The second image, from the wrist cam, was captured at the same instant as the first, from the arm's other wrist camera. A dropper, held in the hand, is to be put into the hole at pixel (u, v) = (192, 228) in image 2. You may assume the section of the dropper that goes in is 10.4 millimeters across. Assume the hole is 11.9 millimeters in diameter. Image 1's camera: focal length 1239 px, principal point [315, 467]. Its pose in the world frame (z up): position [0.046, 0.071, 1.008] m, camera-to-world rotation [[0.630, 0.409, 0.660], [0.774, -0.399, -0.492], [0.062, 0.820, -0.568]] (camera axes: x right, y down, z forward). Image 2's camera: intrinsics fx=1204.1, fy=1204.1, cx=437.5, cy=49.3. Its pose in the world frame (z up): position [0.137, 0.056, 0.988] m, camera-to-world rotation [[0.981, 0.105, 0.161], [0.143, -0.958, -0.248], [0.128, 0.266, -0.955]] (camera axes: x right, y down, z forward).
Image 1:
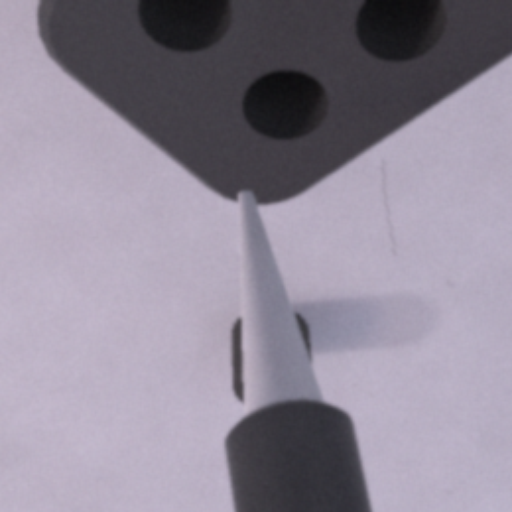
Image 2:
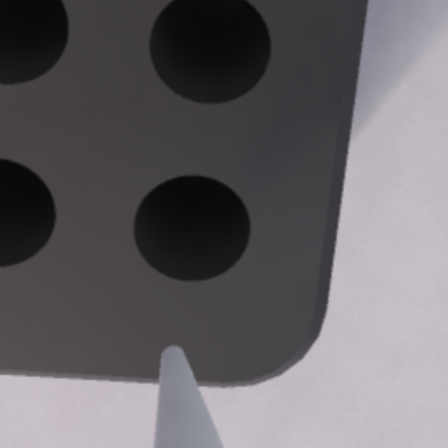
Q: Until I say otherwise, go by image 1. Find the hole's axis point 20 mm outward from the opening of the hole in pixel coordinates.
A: [293, 208]

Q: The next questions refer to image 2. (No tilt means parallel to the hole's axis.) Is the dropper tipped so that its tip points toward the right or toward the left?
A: Its tip points toward the left.

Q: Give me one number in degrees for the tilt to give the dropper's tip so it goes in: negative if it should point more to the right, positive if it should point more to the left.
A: -9°

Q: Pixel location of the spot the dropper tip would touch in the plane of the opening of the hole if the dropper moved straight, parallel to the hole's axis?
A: [182, 294]

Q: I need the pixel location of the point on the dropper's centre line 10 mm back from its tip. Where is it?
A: [181, 414]

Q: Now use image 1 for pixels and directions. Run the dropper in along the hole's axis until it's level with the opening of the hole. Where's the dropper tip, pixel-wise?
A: [242, 133]

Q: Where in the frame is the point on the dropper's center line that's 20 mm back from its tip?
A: [267, 318]

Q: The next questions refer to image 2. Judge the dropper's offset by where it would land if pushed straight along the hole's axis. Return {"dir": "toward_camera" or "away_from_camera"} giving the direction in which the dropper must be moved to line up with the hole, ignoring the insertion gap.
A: {"dir": "toward_camera"}

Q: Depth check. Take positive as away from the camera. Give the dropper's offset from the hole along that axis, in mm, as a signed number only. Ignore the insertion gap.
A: +7.5

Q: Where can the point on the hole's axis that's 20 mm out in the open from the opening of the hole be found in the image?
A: [177, 322]

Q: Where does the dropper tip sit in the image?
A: [172, 355]

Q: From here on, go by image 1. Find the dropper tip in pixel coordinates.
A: [245, 195]

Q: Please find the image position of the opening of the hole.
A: [285, 105]

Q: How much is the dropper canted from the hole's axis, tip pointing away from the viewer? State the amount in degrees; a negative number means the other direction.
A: -7

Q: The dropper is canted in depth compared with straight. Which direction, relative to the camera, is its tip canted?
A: Toward the camera

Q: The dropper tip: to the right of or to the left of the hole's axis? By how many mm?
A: 6.1 mm left

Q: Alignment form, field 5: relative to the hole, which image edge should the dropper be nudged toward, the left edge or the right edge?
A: Right edge
